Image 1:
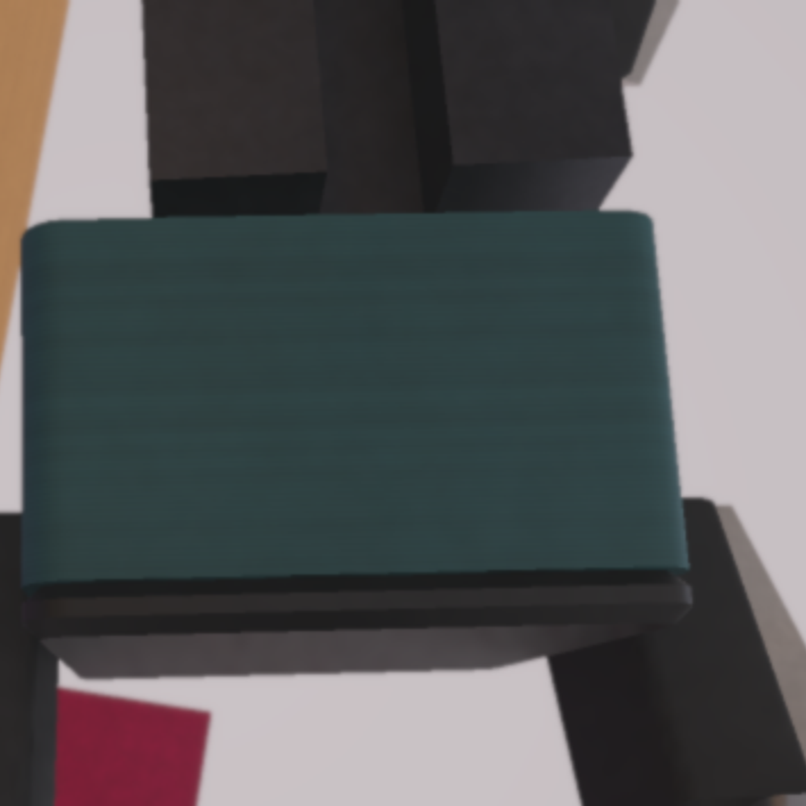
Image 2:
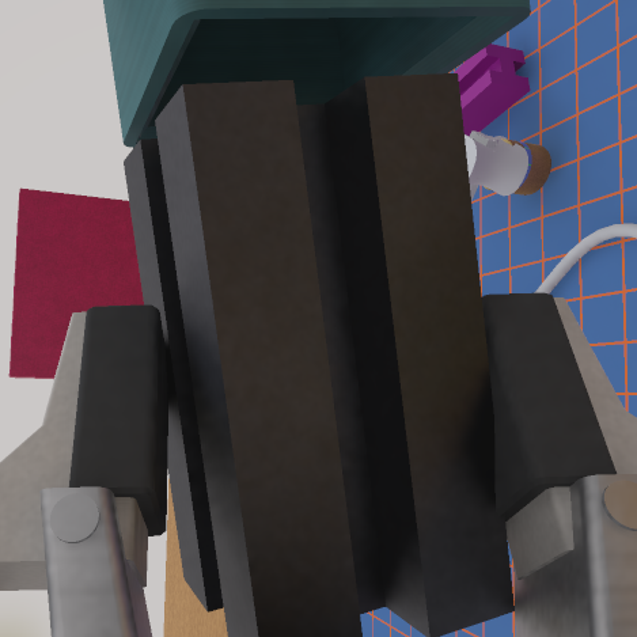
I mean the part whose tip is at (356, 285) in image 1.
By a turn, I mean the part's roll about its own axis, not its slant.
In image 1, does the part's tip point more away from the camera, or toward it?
toward

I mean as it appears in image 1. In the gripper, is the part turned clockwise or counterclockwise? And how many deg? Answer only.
counterclockwise, 19°

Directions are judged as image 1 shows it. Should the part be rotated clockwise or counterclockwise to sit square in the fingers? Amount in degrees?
clockwise, 19°

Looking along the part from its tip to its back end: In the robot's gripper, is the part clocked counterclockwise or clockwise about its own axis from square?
counterclockwise

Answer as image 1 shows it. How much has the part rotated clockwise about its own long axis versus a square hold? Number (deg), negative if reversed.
-19
